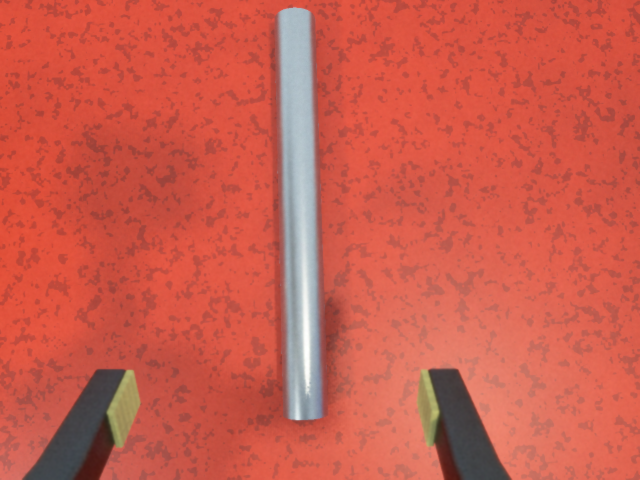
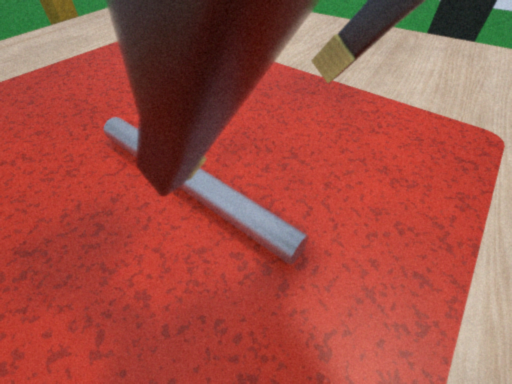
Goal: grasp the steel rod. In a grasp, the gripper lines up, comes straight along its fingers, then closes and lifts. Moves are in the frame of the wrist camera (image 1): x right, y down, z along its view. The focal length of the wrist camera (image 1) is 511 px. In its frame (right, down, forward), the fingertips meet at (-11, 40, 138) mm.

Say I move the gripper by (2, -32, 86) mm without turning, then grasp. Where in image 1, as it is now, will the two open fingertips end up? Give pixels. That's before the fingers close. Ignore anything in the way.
(212, 258) and (385, 258)

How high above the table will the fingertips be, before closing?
8 mm

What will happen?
It's held firmly, and lifts cleanly.

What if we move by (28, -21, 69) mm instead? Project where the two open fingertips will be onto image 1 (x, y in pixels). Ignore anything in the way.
(268, 285) and (455, 285)

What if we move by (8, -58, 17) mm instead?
(183, 179) and (434, 179)

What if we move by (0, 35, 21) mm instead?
(162, 479) and (405, 478)

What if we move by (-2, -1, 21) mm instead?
(156, 364) and (399, 364)
